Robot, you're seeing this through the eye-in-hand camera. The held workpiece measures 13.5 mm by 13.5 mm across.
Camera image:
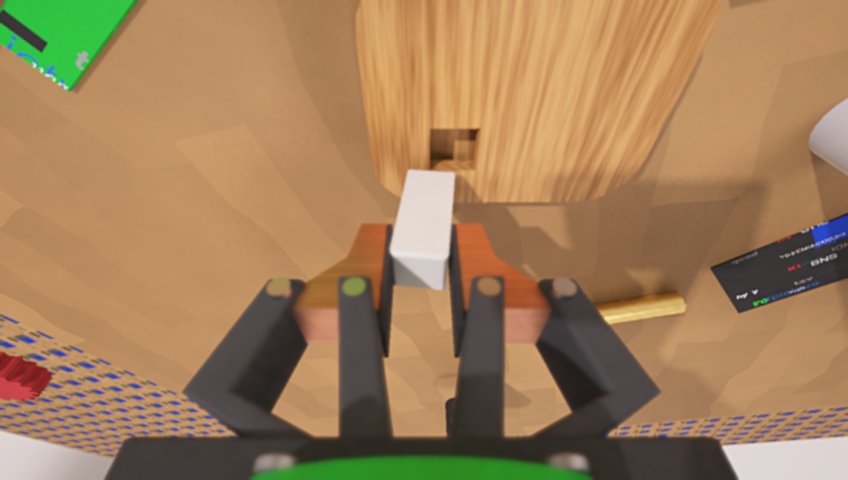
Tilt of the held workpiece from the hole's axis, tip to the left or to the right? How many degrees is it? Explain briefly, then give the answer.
Tip at (431, 188)
30 mm back along its center line: (420, 263)
If it were straight, that would be at (433, 263)
The difference has a component of 13.5 px to the left
At about 4.03 px/mm, that's 13.5 / 4.03 = 3.3 mm
Its tail end leans asin(3.3 / 30) = 6° that way, so its tip points to the right
So: 6° right
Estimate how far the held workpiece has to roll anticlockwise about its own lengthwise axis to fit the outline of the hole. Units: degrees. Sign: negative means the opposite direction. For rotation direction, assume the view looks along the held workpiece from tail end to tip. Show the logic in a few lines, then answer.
Across its tip, its midline runs from (412, 186) to (450, 189)
Matched to the hole, that would run from (412, 186) to (450, 189)
So it's rolled about 0°
So: 0
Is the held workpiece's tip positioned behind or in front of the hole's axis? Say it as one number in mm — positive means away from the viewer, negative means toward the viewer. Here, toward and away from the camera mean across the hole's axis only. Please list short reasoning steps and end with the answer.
Tip at (431, 188), hole at (453, 150)
Gap along the axis ≈ 2.4 mm
Pushed straight in, it lands at (431, 183)
Its miss has a component of 30.6 px away from the viewer
Scale that way ≈ 2.81 px/mm
Offset = 30.6 / 2.81 = 10.9 mm
So: 10.9
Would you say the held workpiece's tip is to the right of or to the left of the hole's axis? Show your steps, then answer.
Tip at (431, 188), hole at (453, 150)
Gap along the axis ≈ 2.4 mm
Pushed straight in, it lands at (431, 183)
Its miss has a component of 24.8 px to the left
Scale that way ≈ 3.36 px/mm
Offset = 24.8 / 3.36 = 7.4 mm
So: Left
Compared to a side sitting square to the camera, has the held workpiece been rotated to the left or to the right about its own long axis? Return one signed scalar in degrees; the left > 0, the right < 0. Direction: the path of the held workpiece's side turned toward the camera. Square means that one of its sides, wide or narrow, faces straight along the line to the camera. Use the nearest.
6
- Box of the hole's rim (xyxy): [429, 128, 480, 170]
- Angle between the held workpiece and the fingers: 6°
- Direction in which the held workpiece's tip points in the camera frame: [0.11, -0.73, 0.68]
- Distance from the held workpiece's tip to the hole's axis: 13.2 mm
